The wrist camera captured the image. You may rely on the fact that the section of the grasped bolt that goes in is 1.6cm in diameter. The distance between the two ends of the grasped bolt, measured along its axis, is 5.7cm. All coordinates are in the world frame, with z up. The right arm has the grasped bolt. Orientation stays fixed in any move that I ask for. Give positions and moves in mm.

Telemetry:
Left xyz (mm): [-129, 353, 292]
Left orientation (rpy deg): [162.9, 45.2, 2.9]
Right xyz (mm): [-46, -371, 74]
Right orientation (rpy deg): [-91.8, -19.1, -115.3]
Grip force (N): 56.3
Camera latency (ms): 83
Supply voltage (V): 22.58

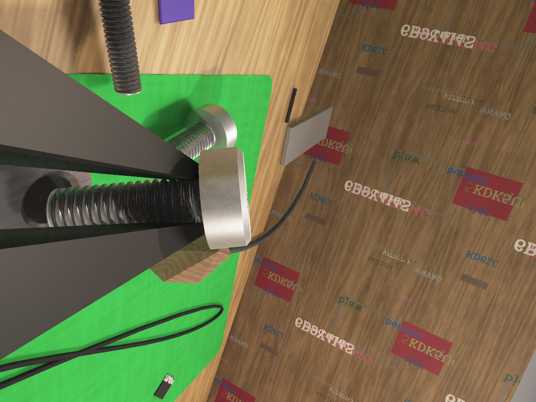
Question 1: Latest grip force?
56.3 N

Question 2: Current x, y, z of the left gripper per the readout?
[-129, 353, 292]

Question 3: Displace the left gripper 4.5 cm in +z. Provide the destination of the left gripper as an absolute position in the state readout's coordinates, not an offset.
[-129, 353, 337]

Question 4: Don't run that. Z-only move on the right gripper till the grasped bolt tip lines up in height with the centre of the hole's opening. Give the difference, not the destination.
[0, 0, -6]
